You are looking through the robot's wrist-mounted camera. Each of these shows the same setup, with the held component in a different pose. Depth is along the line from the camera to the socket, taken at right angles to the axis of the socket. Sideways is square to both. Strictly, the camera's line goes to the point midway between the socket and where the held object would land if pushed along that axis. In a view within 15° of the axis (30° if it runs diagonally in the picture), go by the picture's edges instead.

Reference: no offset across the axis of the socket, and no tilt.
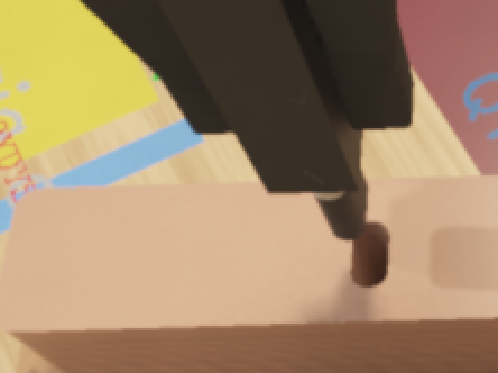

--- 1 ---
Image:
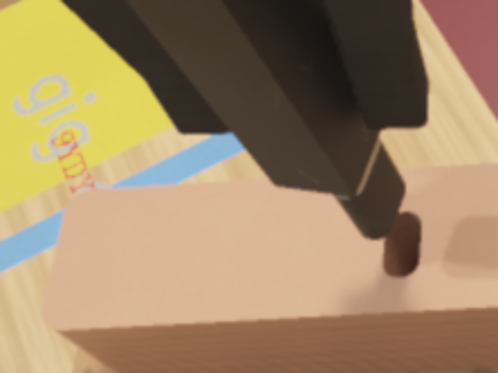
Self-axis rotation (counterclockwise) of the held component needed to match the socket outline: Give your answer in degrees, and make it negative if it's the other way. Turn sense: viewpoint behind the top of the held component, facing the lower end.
15
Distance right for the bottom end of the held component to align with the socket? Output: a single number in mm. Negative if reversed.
-0.1
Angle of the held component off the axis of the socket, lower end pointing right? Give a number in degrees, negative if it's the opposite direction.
3
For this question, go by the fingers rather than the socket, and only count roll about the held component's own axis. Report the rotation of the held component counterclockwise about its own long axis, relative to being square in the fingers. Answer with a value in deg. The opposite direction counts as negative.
-17
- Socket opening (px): (402, 244)
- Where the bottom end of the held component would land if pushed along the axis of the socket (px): (403, 246)

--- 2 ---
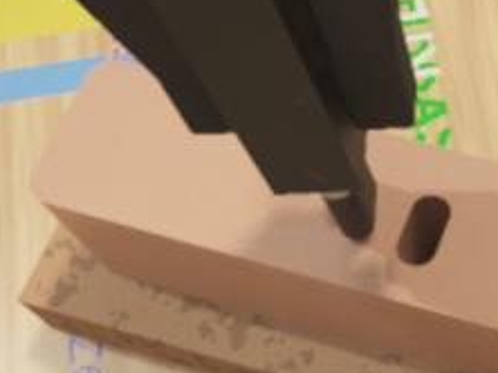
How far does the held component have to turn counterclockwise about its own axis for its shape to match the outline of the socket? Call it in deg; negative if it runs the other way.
-18
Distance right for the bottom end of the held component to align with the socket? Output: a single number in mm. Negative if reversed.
6.9
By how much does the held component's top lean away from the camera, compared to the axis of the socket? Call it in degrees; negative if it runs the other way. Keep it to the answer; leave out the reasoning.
2
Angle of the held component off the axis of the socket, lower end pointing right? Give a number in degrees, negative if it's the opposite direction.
3
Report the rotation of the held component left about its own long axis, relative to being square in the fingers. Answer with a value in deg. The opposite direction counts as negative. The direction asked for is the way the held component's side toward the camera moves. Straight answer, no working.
0
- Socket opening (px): (423, 230)
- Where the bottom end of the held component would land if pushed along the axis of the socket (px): (360, 209)

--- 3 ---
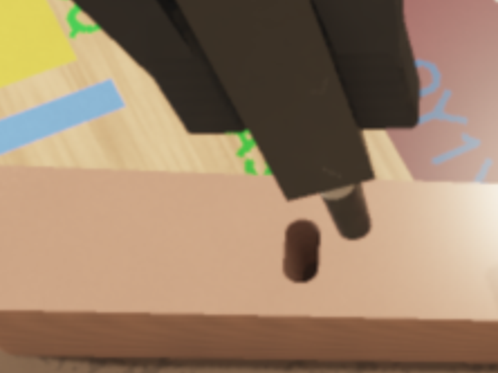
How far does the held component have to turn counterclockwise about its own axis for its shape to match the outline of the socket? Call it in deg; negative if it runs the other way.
-15
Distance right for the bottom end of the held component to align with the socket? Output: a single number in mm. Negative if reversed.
-8.1
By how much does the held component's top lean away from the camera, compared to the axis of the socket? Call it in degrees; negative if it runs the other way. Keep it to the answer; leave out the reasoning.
7
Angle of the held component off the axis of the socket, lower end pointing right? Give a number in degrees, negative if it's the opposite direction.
5
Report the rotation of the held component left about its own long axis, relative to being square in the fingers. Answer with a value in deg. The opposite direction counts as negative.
-15
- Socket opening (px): (301, 251)
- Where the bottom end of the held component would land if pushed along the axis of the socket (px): (369, 278)

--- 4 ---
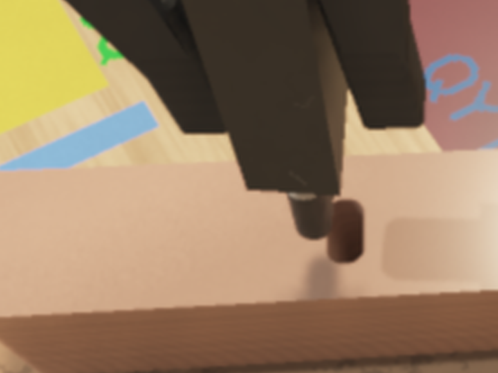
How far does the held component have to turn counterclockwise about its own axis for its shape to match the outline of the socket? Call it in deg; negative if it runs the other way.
3
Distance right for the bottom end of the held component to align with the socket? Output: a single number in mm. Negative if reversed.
2.6
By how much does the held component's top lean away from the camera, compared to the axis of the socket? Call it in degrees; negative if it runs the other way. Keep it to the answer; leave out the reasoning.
-3
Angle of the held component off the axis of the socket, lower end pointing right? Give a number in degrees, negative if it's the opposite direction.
-6
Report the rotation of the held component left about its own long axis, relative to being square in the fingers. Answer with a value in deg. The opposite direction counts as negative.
0
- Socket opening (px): (345, 230)
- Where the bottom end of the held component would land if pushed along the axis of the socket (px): (331, 247)

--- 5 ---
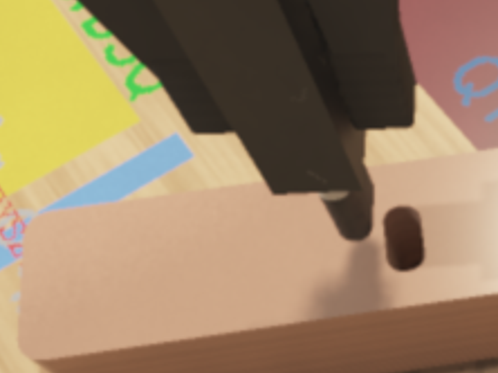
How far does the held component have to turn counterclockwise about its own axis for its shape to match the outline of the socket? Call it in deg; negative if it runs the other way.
7
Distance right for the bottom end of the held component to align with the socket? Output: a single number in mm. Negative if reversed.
4.4
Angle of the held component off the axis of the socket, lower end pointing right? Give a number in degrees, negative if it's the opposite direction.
2
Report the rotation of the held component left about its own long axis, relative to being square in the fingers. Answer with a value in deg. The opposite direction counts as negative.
0
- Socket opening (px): (403, 238)
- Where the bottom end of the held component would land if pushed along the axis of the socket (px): (369, 240)

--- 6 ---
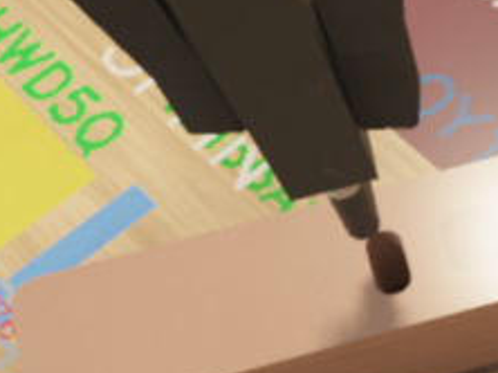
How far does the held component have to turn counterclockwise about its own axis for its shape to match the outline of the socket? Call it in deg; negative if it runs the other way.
2
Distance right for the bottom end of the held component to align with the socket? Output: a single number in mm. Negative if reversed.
0.8
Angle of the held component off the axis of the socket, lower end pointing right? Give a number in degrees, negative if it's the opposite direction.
2
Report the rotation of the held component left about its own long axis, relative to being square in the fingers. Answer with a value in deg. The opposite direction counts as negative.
-14
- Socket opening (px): (388, 262)
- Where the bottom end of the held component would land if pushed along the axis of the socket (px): (380, 257)

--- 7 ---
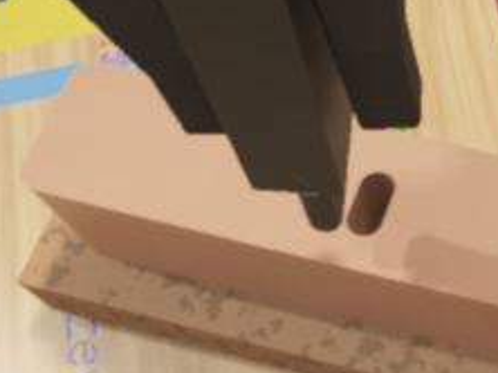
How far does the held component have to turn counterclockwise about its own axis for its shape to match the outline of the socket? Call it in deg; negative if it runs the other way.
-14
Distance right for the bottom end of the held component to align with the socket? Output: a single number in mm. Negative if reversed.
4.9
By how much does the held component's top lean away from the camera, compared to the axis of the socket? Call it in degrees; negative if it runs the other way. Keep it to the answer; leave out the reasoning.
-5
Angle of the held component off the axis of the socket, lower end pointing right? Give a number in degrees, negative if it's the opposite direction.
-5
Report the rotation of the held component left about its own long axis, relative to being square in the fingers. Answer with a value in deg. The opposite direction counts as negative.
3
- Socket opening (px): (370, 203)
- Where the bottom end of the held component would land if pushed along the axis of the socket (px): (350, 241)
